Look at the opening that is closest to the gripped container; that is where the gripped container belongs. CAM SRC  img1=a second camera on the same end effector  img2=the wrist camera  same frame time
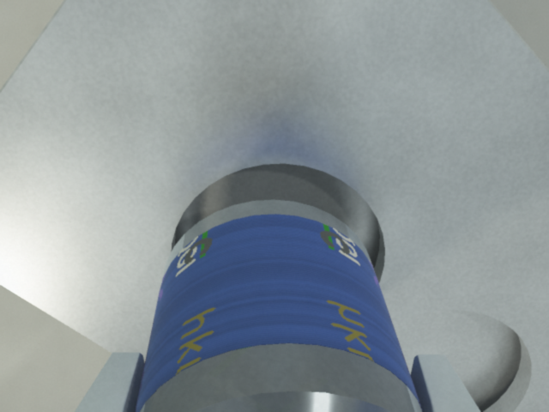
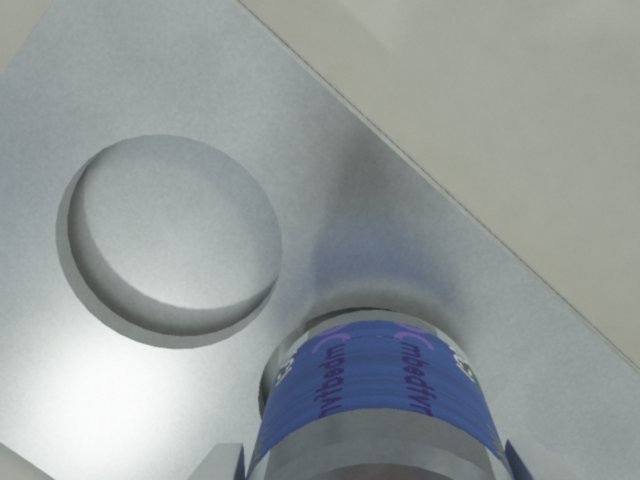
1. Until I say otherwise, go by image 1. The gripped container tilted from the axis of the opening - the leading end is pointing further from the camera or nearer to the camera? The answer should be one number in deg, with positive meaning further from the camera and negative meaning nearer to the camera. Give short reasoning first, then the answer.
If it were straight, the gripped container would be seen about 35° from end-on
It's seen about 39° from end-on
Its back end leans 39 - 35 = 4° further from the camera, so its leading end points nearer to the camera
Answer: -4
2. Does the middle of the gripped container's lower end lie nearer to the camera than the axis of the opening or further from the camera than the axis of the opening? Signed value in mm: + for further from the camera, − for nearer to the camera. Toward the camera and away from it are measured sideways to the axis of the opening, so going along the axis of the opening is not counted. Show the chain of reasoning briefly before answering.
Image 1: leading end at [268, 284], opening at [278, 262]
Image 2: leading end at [374, 403], opening at [363, 403]
Let g be the gap along the axis, d the offset away from image 1's camera, and s the offset to the right in image 1
s ≈ -2.1 mm
In image 1 it looks 4.3 mm out along the axis: 0.54 g + 0.84 d + 0.01 s = 4.3
In image 2 it looks 0.2 mm out along the axis: 0.55 g - 0.84 d - 0.03 s = 0.2
Solving: g = 4.1 mm, d = 2.5 mm
Answer: 2.5
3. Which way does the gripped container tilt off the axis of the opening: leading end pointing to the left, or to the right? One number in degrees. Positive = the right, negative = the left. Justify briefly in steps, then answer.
Leading end at [268, 284]
20 mm back along its center line: [273, 360]
If it were straight, that would be at [269, 355]
The difference has a component of 3.9 px to the right
At about 6.04 px/mm, that's 3.9 / 6.04 = 0.6 mm
Its back end leans asin(0.6 / 20) = 2° that way, so its leading end points to the left
Answer: -2
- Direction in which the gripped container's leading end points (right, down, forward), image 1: [-0.05, -0.51, 0.86]
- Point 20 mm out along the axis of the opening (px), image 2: [367, 467]
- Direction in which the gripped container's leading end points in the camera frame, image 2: [0.06, -0.27, 0.96]
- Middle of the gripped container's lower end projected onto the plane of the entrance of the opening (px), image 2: [373, 391]
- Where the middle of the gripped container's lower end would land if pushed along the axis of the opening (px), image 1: [268, 273]
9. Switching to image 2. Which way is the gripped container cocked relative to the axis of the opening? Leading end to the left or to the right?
Right
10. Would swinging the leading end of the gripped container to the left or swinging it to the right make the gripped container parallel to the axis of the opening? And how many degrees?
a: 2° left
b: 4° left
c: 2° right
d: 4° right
a
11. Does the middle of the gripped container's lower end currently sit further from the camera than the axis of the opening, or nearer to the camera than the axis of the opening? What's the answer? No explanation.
Nearer
